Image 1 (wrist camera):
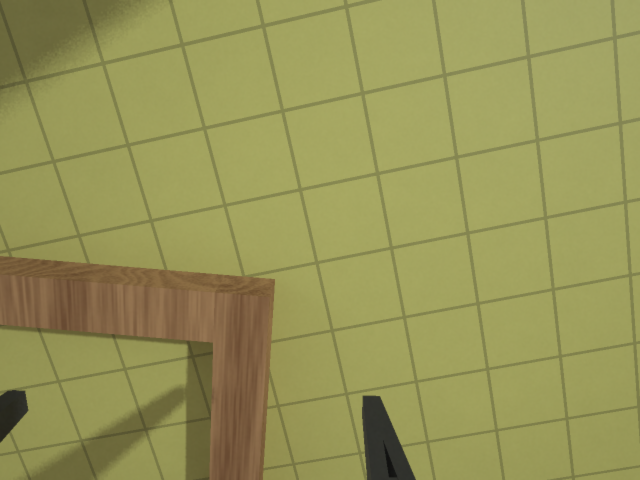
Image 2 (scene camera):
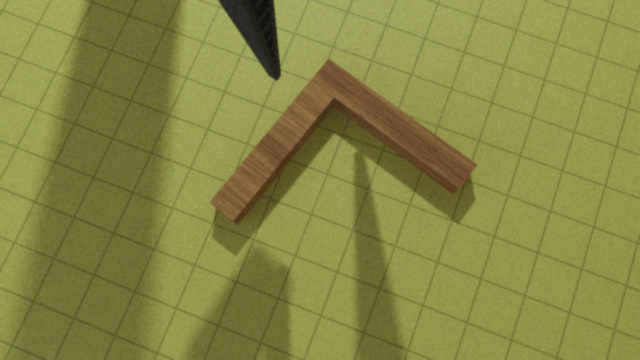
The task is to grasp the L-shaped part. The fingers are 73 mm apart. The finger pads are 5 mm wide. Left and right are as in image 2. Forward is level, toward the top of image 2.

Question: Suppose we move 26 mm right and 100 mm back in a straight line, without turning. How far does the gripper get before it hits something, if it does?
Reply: All the way
